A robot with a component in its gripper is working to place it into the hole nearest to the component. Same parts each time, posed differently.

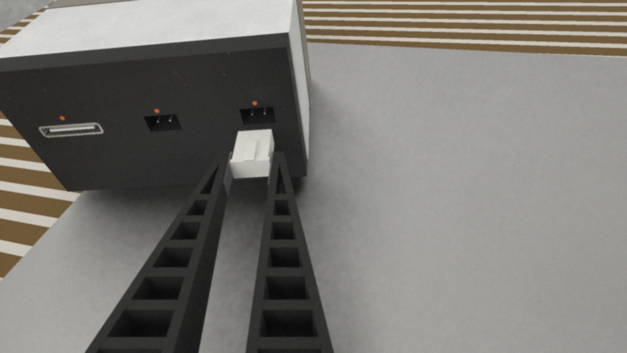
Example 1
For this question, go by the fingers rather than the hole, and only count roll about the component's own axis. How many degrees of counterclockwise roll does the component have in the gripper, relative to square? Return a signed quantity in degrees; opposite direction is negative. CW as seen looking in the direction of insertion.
4

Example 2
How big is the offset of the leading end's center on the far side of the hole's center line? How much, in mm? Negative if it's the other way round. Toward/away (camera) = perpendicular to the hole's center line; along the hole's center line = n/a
3.9

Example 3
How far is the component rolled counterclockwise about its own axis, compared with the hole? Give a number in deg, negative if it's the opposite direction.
-1

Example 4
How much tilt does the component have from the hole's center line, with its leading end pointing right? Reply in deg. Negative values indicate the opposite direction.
0

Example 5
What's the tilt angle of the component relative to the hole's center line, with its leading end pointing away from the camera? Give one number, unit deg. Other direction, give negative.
2

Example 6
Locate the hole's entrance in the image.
[258, 116]

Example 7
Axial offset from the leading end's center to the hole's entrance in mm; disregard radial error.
10.6 mm

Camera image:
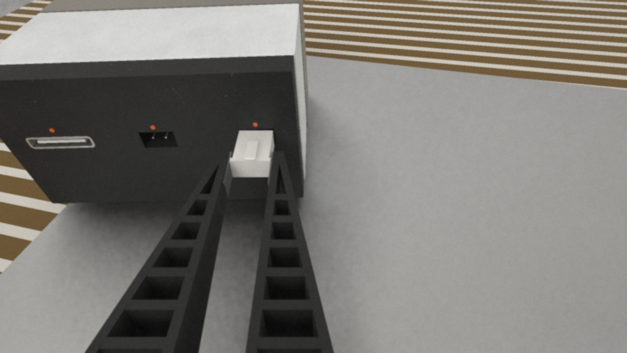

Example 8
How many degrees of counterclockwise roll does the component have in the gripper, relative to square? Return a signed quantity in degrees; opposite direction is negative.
0

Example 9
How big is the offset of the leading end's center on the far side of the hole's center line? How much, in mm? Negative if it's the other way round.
0.2

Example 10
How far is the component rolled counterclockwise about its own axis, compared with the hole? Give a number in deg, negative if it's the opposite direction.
-2

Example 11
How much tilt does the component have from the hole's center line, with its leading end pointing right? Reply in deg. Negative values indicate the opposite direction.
1

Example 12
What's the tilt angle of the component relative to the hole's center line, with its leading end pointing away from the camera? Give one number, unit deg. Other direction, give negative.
2

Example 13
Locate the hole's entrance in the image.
[257, 137]

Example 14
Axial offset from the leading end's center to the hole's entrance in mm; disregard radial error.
0.3 mm

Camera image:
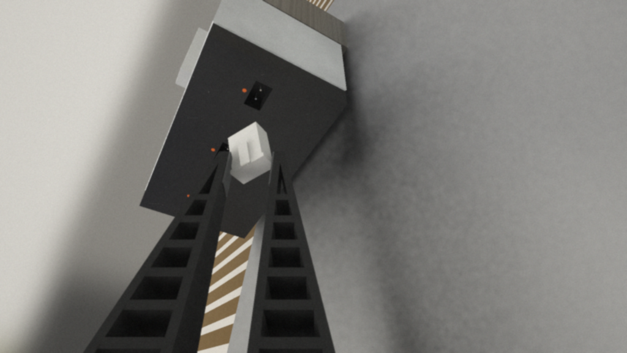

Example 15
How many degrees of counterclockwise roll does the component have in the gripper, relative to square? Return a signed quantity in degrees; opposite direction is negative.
28

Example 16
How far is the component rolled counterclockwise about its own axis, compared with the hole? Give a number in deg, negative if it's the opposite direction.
-31

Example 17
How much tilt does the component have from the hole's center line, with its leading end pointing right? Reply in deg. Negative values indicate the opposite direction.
-14

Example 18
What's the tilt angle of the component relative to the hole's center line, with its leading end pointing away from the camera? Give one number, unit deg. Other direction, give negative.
-2

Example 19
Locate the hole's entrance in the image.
[257, 96]

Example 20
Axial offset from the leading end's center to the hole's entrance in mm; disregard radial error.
31.3 mm

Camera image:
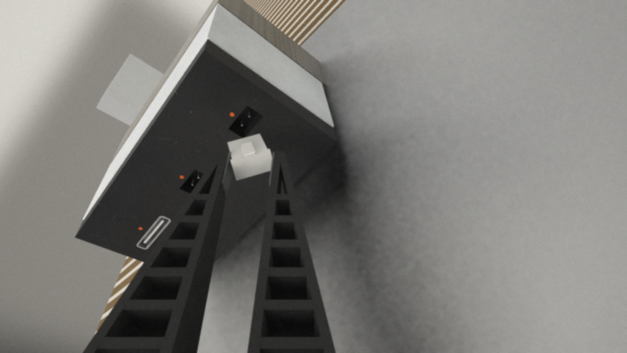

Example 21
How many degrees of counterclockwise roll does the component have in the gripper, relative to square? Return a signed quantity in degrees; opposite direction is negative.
10

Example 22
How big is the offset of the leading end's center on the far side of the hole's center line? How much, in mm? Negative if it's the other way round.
6.1

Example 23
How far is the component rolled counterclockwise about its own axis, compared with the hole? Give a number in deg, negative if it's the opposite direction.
-42

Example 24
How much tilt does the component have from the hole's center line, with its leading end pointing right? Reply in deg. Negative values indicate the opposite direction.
-9

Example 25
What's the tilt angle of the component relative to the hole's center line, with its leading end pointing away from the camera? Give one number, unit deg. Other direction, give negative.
13

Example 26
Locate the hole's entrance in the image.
[245, 122]

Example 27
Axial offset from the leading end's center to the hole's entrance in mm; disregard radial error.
10.5 mm

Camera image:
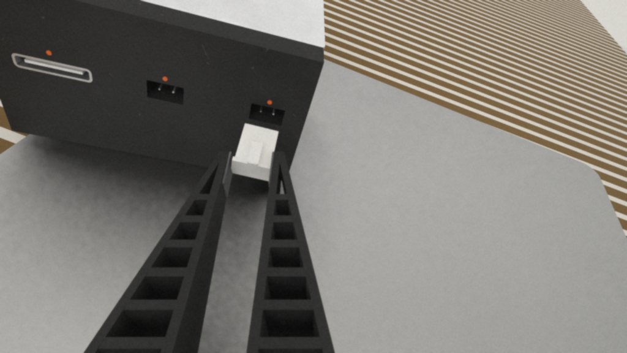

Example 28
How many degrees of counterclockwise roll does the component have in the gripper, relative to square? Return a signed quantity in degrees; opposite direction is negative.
-14

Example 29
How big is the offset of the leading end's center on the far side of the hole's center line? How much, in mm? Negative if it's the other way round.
1.9

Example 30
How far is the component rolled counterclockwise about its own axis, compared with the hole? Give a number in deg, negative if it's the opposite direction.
1

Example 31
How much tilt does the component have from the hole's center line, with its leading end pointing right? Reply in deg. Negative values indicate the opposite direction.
4

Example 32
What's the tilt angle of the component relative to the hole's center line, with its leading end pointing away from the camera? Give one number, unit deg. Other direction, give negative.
-9

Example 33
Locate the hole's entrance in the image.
[266, 114]

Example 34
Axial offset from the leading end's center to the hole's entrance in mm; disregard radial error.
11.5 mm

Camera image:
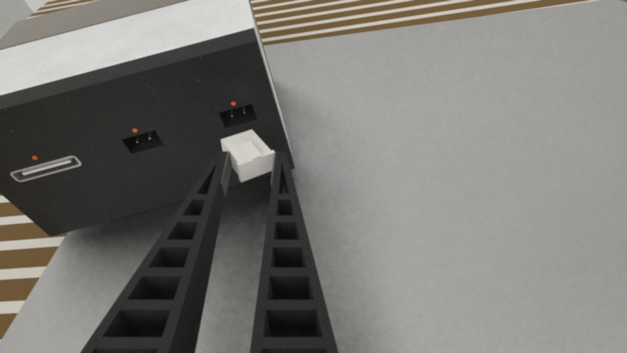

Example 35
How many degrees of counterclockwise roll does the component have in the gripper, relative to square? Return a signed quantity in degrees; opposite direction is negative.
-1

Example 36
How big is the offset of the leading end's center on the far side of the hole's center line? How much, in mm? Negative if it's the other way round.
4.7

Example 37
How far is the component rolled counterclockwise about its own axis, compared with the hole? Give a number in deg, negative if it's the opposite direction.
-12

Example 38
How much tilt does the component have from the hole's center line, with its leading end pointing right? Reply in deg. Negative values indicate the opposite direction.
-20

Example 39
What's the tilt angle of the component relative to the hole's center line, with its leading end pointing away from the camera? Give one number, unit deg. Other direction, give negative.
4

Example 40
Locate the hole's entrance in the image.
[238, 116]

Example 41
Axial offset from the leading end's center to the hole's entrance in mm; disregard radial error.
13.2 mm
